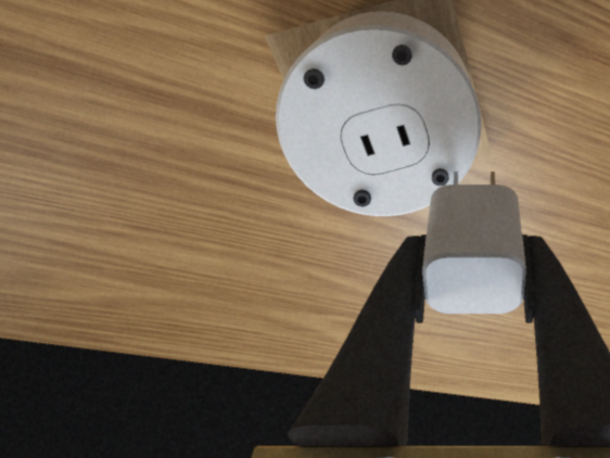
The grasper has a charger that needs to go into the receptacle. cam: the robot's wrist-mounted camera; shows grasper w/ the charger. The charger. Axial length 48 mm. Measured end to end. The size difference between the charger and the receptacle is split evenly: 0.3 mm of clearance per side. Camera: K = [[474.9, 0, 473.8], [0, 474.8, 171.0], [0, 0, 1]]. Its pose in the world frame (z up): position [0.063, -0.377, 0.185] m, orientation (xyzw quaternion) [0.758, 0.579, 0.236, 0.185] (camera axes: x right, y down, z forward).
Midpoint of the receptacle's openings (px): (385, 140)
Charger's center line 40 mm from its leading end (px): (474, 265)
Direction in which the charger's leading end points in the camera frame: [0.00, -0.61, 0.79]
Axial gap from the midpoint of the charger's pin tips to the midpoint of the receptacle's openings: 4 mm
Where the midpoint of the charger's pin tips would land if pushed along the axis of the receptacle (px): (473, 172)

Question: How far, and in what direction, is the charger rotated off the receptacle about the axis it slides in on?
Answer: 13 degrees clockwise

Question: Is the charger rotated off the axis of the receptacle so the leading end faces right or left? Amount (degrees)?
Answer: Right, 6°

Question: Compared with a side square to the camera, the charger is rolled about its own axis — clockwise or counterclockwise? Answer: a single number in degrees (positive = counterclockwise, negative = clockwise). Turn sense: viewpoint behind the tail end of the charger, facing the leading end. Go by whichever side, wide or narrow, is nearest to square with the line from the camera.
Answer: 0

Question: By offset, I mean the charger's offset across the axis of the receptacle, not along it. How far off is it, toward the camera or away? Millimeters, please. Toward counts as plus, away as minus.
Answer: -14 mm

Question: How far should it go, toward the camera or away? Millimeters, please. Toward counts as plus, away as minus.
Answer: +14 mm

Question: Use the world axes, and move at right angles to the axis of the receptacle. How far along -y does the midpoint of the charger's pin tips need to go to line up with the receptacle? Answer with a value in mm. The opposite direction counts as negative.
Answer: 26

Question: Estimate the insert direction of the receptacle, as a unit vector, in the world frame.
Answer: [0.15, 0.00, -0.99]

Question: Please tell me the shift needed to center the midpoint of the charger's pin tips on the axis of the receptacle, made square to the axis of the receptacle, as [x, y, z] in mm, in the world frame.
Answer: [-20.2, -25.9, -3.1]

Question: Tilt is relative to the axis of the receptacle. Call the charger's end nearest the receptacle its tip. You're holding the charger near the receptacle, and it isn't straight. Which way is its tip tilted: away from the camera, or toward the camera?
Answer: toward

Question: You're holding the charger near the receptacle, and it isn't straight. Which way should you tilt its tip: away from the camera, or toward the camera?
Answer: away
